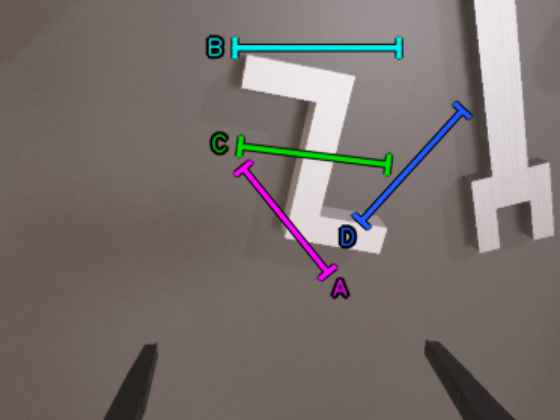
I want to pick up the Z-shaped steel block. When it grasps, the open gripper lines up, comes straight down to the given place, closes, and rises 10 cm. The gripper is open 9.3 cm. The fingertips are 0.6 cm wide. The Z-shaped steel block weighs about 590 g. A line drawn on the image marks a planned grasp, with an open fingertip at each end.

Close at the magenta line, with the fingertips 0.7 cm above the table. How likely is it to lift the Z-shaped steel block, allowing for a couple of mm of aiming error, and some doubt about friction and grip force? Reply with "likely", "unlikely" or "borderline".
unlikely
